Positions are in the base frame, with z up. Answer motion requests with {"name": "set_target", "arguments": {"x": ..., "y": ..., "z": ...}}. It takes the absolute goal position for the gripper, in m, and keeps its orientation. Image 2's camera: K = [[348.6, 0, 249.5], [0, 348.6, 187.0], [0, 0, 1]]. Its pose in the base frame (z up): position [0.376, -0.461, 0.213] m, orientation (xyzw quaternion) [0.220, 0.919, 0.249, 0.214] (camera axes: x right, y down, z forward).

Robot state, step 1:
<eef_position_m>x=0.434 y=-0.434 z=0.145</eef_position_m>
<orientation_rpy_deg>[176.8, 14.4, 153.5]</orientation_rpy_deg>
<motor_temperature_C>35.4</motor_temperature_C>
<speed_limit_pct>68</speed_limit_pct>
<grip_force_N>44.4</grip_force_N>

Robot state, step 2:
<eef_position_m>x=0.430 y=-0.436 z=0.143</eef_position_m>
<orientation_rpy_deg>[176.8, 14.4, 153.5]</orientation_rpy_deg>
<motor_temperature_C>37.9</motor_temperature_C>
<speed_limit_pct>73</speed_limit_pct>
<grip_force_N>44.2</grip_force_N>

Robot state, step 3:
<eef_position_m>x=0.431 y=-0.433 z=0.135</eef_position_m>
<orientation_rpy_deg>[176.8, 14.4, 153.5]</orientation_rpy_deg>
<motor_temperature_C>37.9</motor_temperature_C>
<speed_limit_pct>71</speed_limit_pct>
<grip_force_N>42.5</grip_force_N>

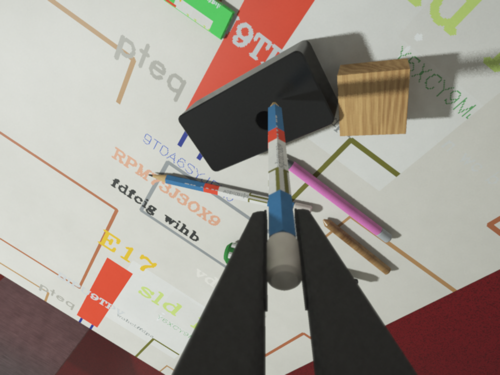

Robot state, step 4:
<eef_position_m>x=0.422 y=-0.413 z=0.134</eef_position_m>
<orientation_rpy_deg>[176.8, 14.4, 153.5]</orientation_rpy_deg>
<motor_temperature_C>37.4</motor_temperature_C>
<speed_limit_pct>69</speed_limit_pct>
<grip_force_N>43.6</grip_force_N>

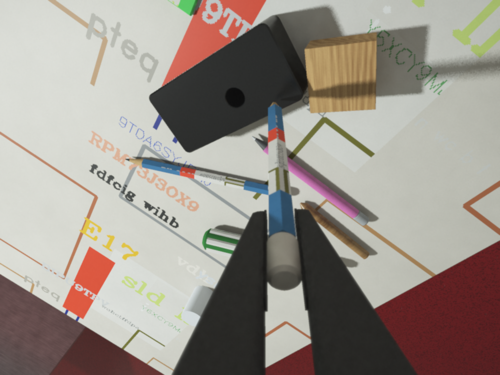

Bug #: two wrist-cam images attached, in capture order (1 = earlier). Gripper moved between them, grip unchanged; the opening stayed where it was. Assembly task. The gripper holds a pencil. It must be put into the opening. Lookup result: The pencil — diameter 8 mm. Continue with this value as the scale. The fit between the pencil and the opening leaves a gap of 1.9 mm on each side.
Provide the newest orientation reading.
[176.8, 14.4, 153.5]
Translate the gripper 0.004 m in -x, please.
{"name": "set_target", "arguments": {"x": 0.418, "y": -0.413, "z": 0.134}}
